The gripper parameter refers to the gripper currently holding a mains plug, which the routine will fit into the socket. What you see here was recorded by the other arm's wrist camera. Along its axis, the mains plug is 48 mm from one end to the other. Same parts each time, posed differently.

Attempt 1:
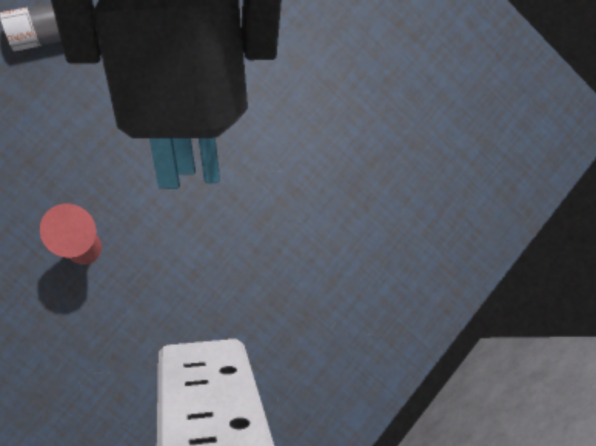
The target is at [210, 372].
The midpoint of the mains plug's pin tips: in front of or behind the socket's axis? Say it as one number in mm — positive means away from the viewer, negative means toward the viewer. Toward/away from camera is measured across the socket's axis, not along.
+5.4
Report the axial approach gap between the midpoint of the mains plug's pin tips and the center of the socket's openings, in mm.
62.0 mm

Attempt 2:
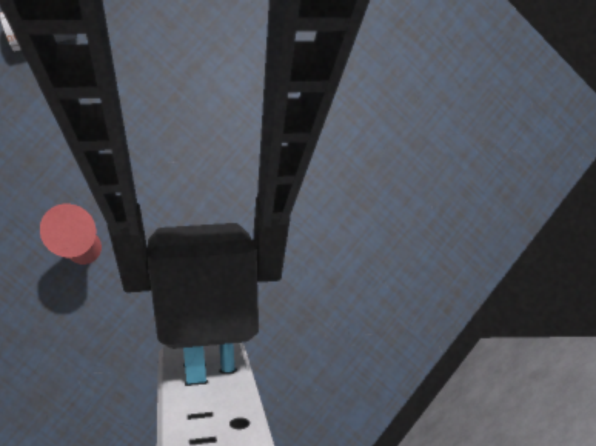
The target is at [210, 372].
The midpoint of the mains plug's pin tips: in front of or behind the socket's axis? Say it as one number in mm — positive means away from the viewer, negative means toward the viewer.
0.0
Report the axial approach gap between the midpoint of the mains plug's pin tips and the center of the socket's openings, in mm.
0.2 mm

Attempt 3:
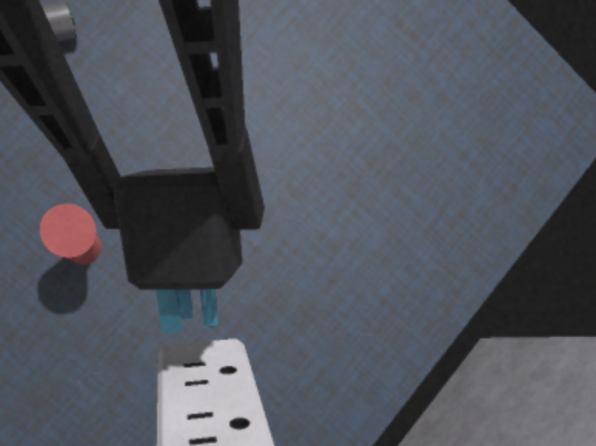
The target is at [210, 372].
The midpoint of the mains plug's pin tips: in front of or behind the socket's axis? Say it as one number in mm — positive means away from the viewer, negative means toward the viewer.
-0.6
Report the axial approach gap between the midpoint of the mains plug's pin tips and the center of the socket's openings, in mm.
18.1 mm

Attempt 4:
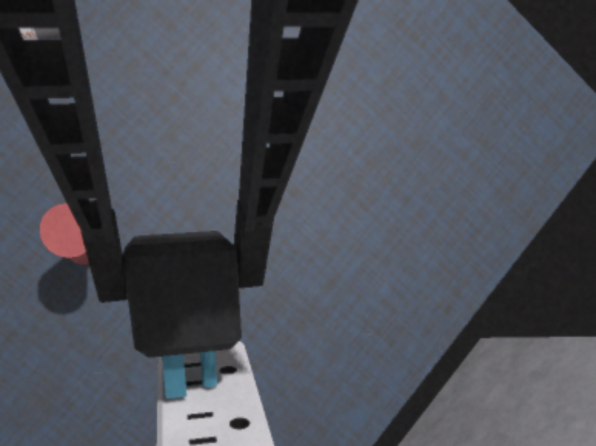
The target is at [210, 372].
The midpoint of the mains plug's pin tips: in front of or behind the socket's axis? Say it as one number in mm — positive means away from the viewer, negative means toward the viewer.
-11.0
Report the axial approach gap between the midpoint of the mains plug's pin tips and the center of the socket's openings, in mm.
1.0 mm

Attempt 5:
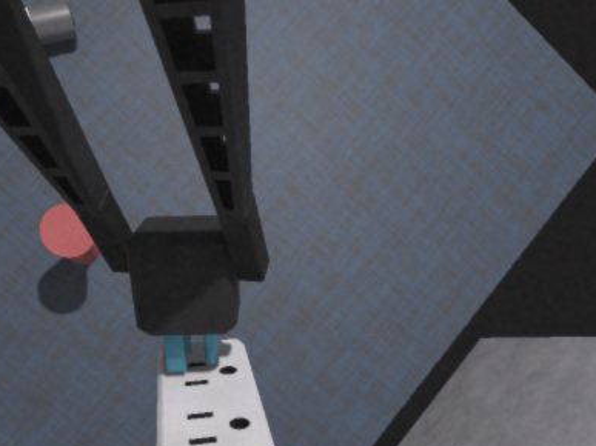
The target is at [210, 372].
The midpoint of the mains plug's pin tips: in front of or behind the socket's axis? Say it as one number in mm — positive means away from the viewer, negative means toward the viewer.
+4.0
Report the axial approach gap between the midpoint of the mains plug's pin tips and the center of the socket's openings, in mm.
2.4 mm

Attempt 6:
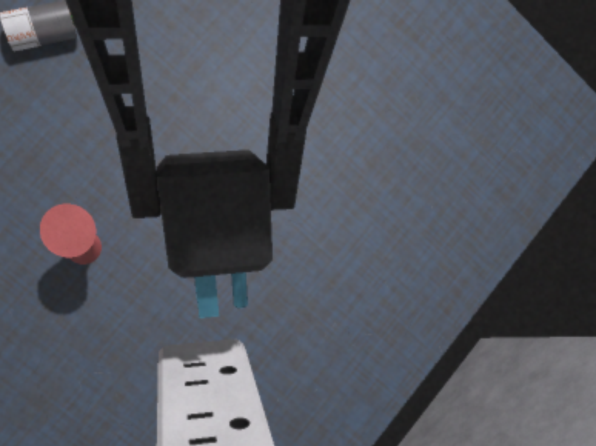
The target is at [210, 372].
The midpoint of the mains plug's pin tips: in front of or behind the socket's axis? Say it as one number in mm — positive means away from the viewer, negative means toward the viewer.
+4.4
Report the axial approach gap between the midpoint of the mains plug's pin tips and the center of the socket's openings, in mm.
21.4 mm

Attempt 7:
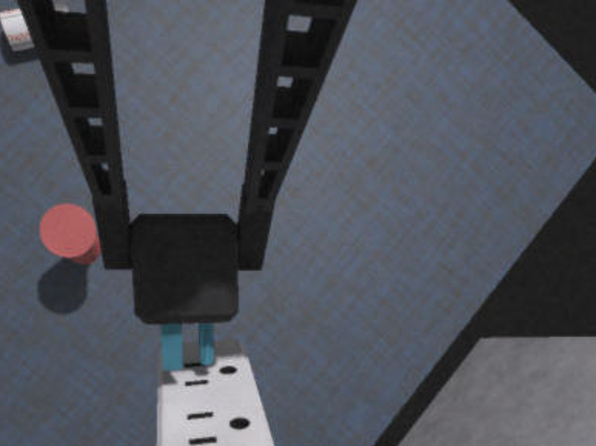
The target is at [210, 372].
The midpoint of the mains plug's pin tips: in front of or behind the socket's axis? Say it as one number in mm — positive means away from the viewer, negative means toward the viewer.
-3.6
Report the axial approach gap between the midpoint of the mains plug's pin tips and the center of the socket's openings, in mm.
5.6 mm
